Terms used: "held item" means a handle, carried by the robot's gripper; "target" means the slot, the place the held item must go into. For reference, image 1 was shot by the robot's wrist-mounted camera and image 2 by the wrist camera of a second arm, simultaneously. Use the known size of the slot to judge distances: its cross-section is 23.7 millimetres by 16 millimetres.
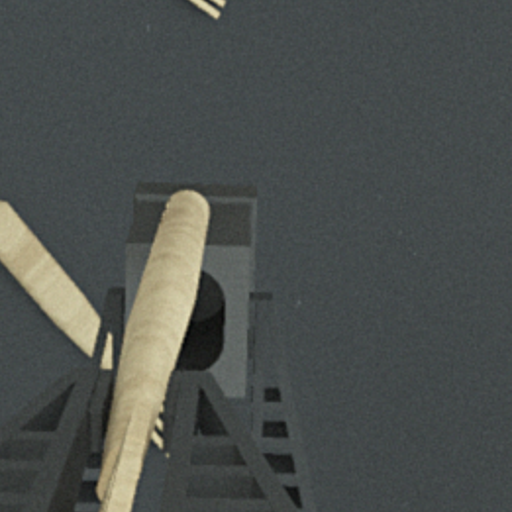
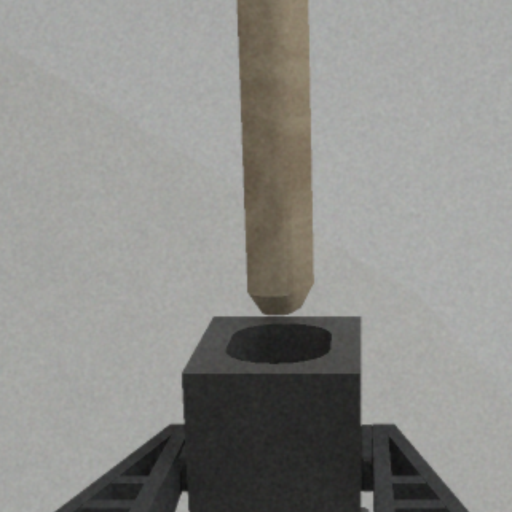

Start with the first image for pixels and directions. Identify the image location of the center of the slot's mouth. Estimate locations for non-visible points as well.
[186, 321]
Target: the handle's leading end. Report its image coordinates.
[182, 225]
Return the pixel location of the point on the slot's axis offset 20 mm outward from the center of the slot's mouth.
[181, 355]
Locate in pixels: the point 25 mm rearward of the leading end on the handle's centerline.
[174, 257]
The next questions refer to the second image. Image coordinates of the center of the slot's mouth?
[280, 342]
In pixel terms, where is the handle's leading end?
[282, 309]
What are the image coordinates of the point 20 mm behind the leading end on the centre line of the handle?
[278, 195]
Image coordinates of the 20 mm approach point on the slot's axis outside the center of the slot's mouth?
[277, 214]
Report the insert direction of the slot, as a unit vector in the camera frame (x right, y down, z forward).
[0.00, 0.96, 0.29]
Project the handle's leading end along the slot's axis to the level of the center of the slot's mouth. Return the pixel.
[282, 311]
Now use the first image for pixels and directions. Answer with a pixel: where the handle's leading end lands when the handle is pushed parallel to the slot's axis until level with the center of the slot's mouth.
[182, 225]
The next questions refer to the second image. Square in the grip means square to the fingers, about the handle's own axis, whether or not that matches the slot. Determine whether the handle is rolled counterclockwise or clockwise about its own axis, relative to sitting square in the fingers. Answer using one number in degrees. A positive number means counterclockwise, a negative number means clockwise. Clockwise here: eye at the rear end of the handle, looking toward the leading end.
-17
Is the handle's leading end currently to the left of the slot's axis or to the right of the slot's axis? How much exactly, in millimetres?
0 mm
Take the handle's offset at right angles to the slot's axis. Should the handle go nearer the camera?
Yes
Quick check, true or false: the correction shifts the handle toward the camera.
True
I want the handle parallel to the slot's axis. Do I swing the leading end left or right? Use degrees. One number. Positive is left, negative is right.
0
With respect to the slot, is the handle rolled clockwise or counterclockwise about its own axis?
clockwise
